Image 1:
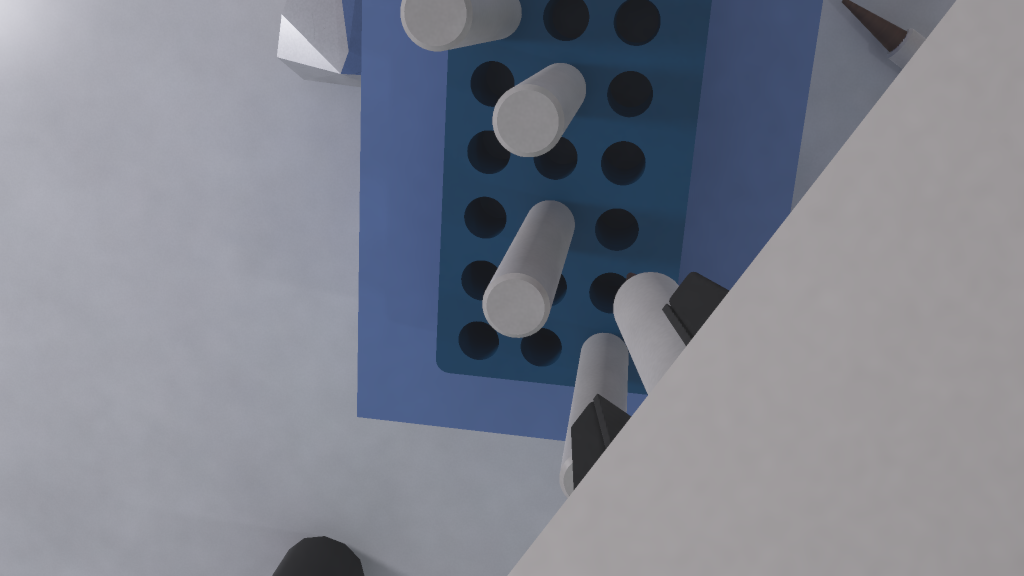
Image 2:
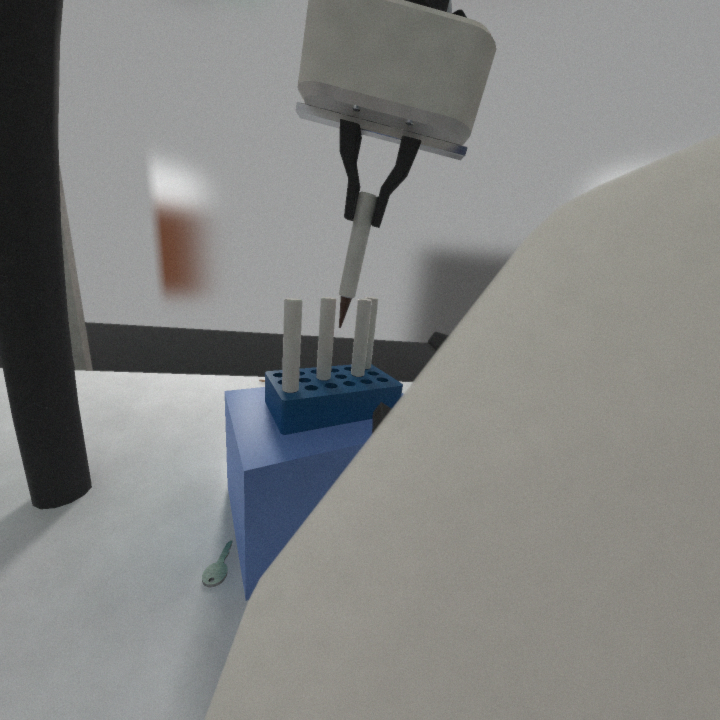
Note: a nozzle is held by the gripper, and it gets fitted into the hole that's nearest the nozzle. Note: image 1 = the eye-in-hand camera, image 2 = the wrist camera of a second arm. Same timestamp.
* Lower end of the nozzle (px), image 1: (630, 276)
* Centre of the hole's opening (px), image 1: (616, 229)
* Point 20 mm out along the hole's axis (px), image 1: (614, 247)
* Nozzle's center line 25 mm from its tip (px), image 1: (647, 303)
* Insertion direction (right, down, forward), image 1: [0.13, -0.29, 0.95]
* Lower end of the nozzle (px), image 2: (339, 327)
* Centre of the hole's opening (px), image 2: (331, 385)
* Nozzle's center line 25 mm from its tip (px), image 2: (345, 298)
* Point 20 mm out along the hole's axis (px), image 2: (332, 364)
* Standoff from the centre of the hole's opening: 54.0 mm
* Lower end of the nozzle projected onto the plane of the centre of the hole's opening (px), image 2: (335, 387)
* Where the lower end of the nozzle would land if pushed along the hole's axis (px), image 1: (632, 222)
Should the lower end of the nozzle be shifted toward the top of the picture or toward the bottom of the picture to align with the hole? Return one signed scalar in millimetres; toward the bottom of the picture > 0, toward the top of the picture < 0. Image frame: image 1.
+2.0
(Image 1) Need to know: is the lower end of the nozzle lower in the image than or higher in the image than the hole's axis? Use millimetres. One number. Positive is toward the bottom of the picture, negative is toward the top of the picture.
-2.0
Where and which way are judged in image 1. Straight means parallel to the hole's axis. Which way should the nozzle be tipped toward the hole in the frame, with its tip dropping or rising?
rising
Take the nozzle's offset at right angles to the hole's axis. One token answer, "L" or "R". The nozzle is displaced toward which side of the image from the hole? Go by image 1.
R
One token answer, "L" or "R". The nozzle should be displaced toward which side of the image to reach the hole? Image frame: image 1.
L
